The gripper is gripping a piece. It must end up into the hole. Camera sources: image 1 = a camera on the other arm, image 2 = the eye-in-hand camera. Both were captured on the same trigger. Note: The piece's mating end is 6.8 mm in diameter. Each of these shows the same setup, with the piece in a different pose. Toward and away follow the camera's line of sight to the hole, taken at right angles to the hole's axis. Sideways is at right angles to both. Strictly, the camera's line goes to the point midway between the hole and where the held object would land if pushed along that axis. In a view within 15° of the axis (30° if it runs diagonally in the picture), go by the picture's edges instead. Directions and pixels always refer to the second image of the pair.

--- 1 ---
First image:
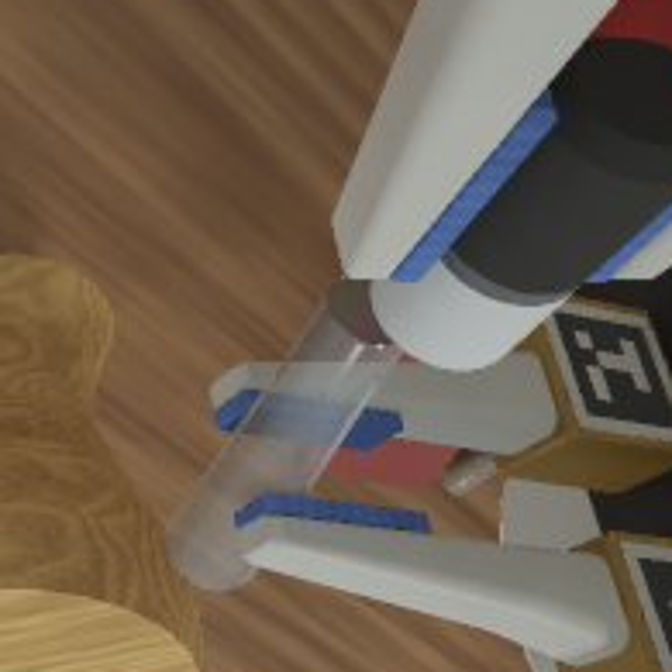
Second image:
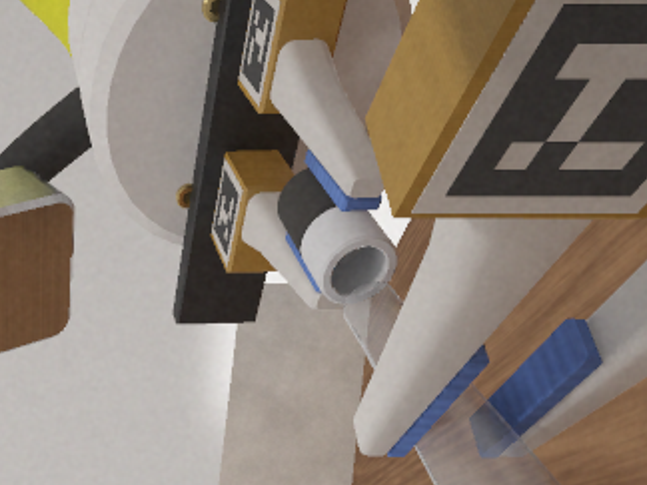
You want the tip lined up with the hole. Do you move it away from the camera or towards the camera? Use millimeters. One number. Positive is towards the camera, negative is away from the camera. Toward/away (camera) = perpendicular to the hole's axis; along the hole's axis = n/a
3.5
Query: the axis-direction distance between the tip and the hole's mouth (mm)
2.5 mm

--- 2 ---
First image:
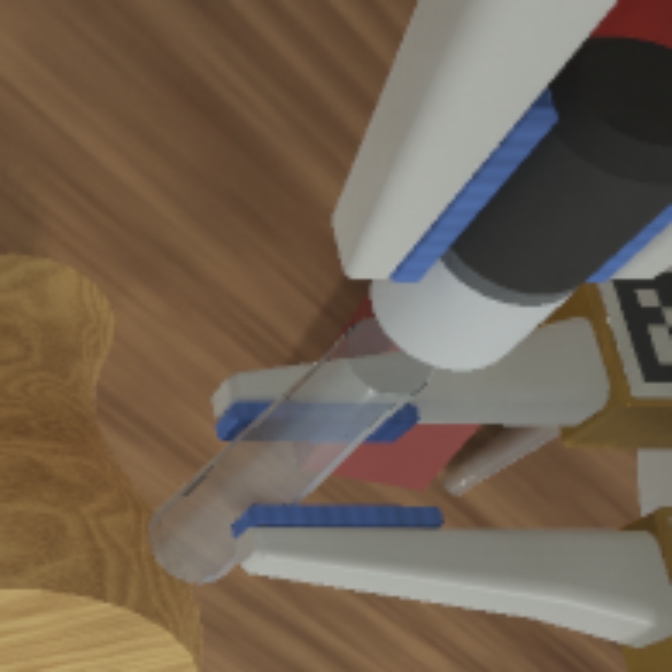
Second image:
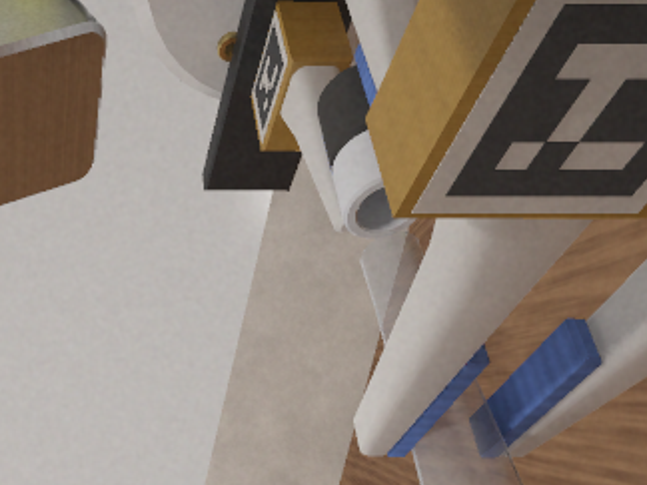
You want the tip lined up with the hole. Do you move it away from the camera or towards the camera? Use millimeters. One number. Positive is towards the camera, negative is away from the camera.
0.7
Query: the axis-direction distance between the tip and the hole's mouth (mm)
6.3 mm

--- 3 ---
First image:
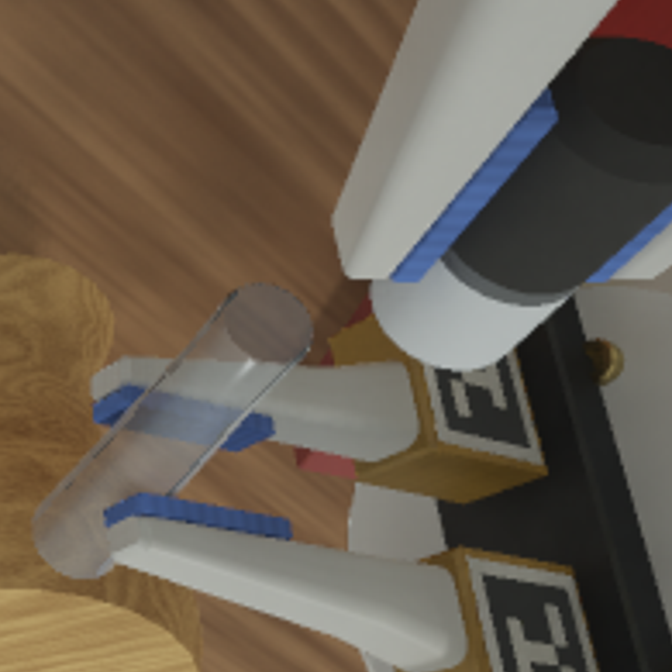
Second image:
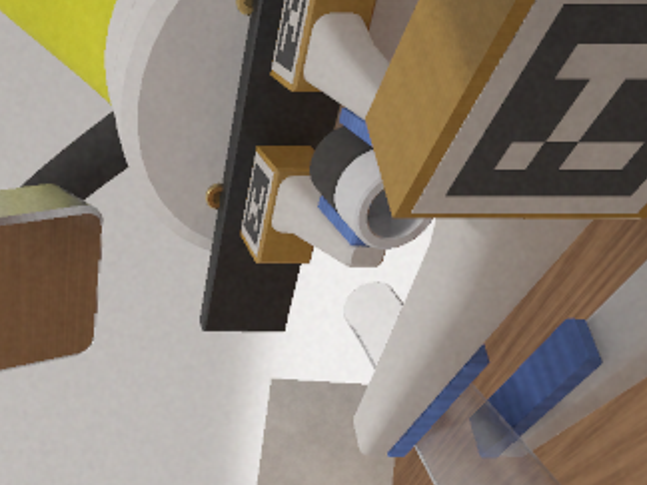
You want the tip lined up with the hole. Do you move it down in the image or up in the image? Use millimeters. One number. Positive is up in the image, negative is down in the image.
12.0
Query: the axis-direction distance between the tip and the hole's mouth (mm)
1.3 mm
